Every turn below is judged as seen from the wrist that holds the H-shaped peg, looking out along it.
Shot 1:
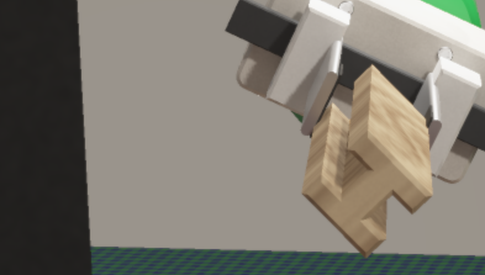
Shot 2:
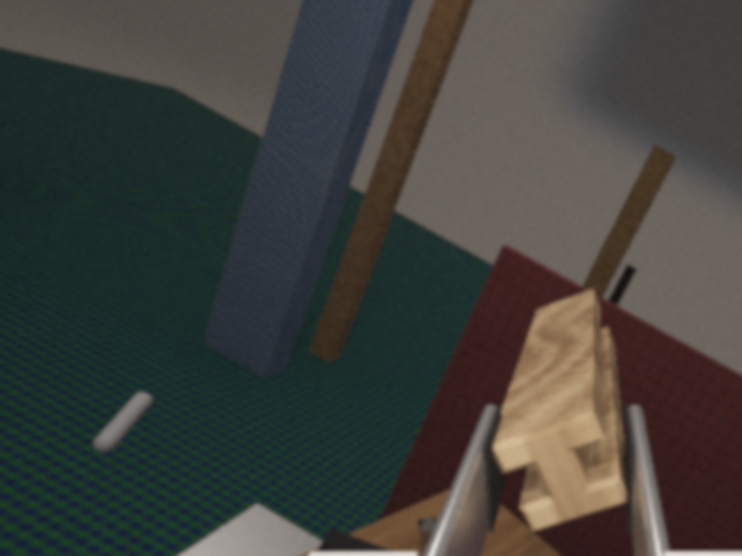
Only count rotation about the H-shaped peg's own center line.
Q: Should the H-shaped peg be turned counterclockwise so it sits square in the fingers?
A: no
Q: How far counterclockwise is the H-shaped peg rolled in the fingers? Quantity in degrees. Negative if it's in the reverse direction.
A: 21
